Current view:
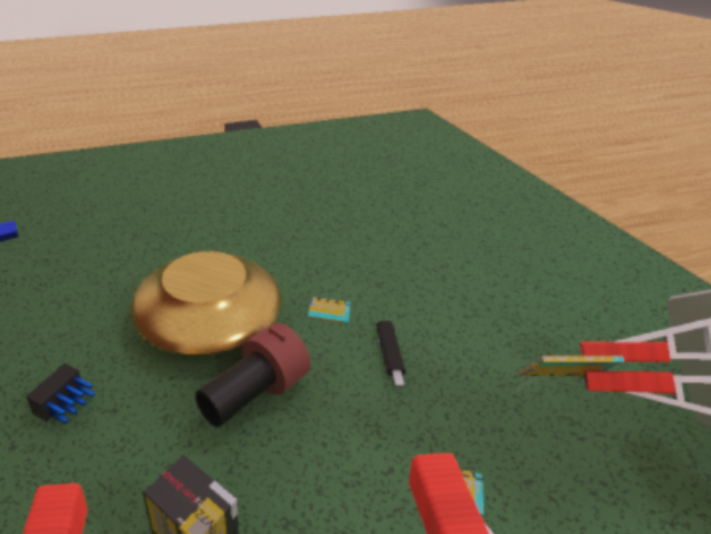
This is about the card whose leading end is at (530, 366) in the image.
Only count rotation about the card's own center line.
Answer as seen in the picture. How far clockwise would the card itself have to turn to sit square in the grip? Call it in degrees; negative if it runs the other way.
+18

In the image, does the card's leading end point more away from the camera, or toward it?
Toward

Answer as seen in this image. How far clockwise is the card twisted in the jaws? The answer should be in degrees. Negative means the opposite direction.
-18

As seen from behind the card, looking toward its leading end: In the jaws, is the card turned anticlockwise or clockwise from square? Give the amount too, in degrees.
18° clockwise
